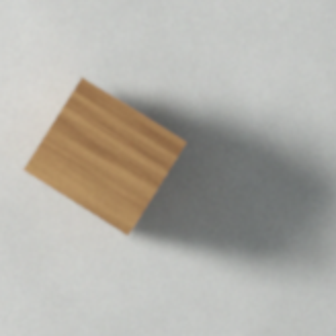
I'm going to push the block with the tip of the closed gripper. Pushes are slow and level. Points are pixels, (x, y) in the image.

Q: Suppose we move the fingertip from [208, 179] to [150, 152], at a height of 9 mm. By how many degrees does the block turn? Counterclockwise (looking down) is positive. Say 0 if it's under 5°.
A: 22
